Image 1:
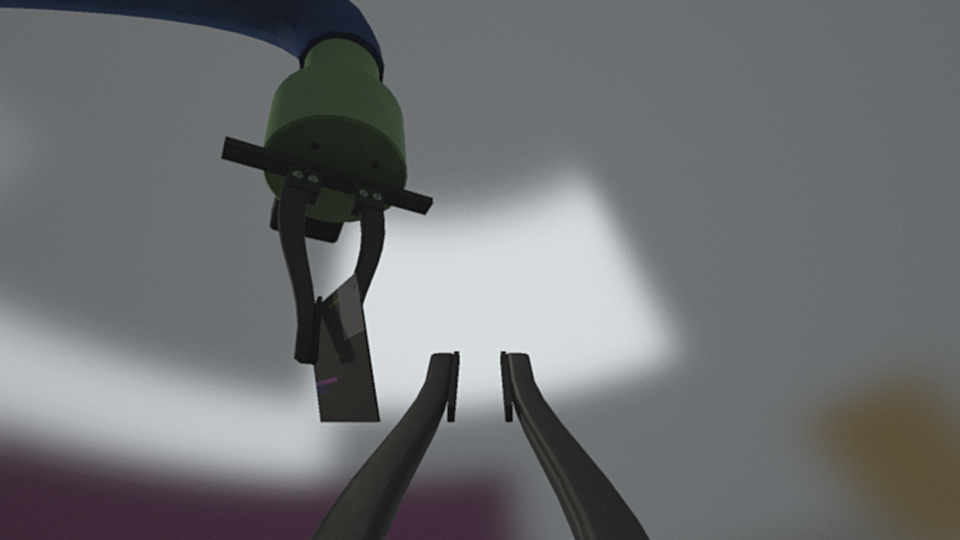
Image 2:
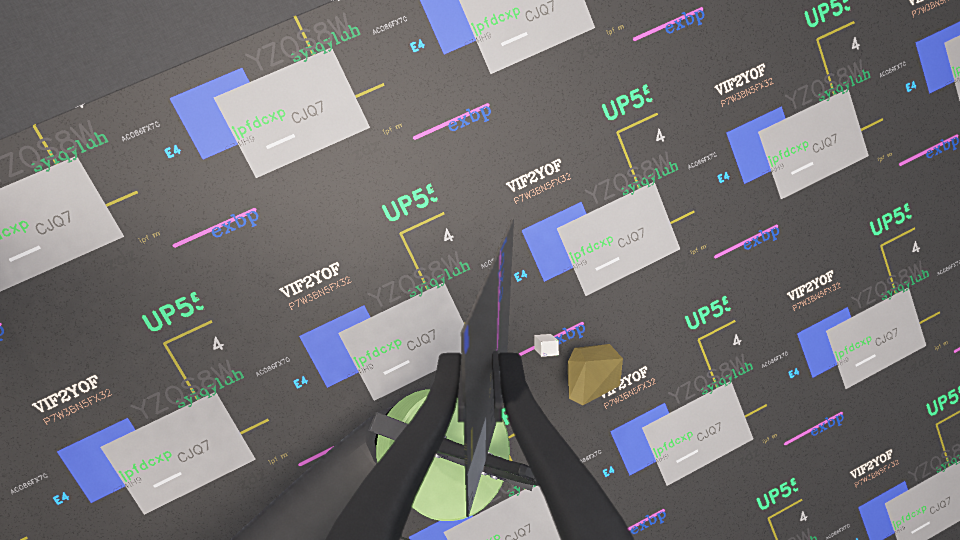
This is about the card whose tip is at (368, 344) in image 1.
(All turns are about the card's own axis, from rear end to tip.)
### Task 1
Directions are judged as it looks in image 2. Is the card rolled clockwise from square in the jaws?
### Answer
yes
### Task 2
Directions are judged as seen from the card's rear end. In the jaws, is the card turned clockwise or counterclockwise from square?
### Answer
clockwise
